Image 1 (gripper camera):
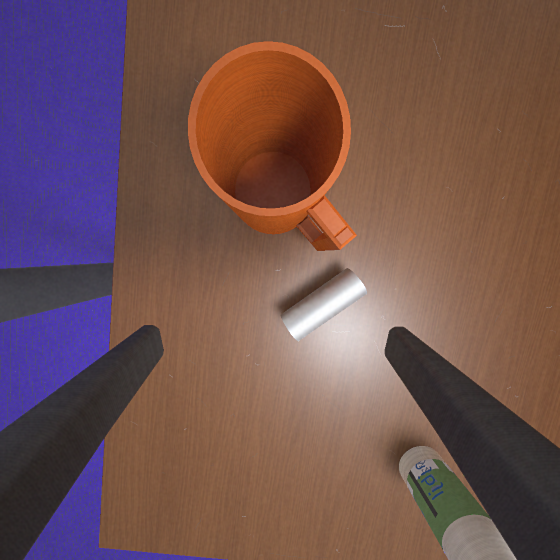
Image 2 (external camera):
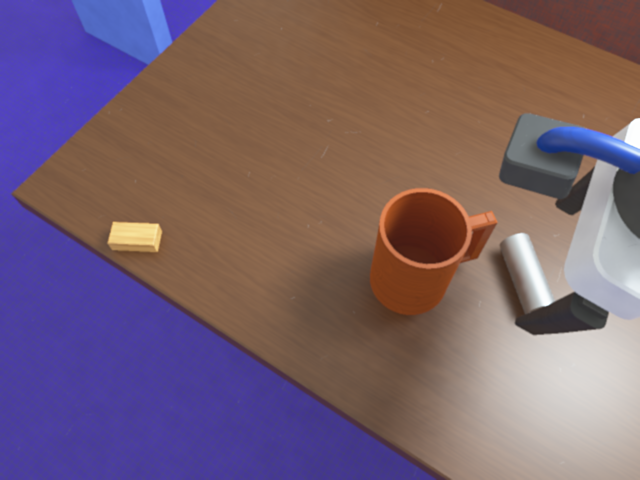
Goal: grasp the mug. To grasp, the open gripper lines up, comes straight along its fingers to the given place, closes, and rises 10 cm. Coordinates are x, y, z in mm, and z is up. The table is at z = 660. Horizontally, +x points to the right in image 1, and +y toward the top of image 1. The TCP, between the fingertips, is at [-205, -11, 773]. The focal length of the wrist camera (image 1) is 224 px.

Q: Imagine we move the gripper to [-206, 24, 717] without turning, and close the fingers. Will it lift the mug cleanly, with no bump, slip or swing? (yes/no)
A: no

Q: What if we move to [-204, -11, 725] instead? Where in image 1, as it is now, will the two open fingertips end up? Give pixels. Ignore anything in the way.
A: [200, 312] and [354, 313]

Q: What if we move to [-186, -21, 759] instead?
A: [213, 349] and [409, 350]
